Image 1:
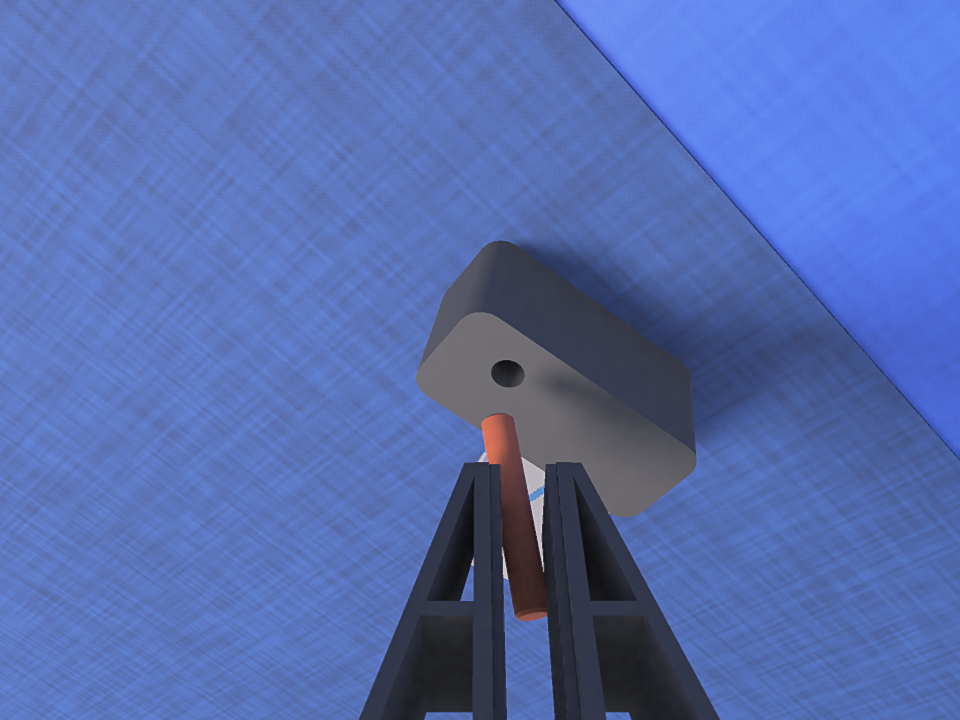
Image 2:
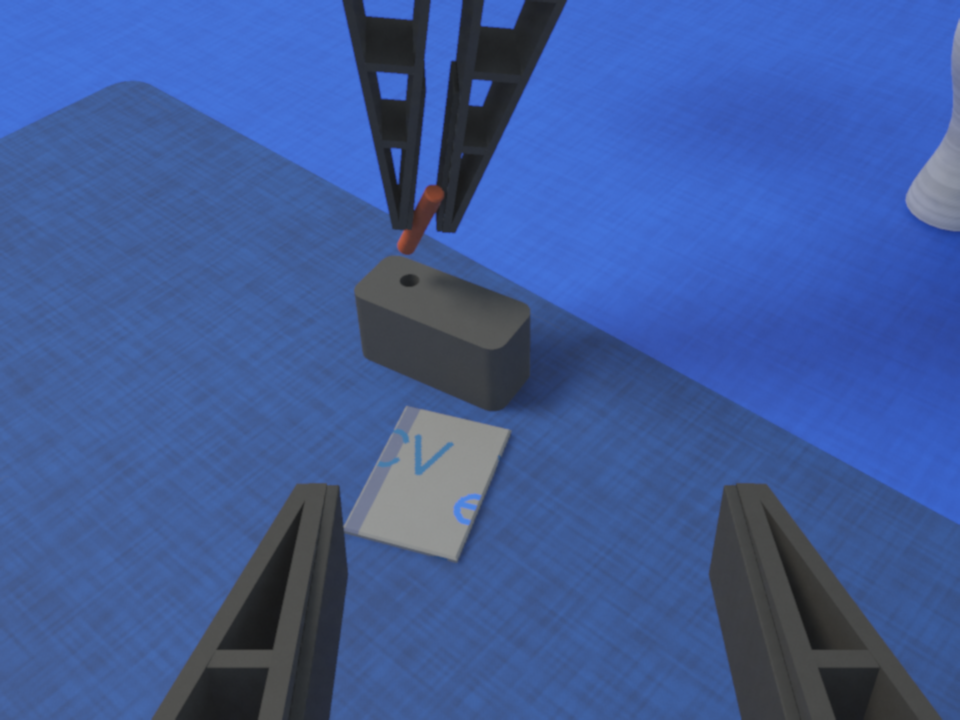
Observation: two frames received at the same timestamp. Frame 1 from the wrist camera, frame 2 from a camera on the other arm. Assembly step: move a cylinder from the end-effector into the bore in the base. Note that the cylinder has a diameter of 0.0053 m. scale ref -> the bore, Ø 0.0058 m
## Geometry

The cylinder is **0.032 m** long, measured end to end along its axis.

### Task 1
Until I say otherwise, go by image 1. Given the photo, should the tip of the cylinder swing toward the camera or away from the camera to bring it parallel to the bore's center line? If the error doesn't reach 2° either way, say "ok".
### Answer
Away
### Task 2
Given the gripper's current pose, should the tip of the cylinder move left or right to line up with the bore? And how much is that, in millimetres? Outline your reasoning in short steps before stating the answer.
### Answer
Tip at [497, 419], bore at [507, 373]
Gap along the axis ≈ 12.2 mm
Pushed straight in, it lands at [506, 373]
Its miss has a component of 1.0 px left
Scale that way ≈ 5.9 px/mm
Offset = 1.0 / 5.9 = 0.2 mm
So: 0.2 mm right
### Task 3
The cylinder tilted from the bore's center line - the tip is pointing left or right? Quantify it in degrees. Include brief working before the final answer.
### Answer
Tip at [497, 419]
30 mm back along its center line: [531, 605]
If it were straight, that would be at [466, 561]
The difference has a component of 75.0 px right
At about 7.27 px/mm, that's 75.0 / 7.27 = 10.3 mm
Its rear end leans asin(10.3 / 30) = 20° that way, so its tip points left
So: 20° left
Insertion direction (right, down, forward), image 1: [0.15, -0.58, 0.80]
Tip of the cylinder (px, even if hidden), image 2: [406, 247]
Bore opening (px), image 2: [409, 280]
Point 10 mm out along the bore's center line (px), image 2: [407, 253]
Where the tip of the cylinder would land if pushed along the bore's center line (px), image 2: [409, 280]
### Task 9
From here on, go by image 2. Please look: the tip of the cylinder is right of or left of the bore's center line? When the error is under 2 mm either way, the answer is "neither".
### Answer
neither
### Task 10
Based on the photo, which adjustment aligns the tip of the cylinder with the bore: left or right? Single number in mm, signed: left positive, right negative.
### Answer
-0.2
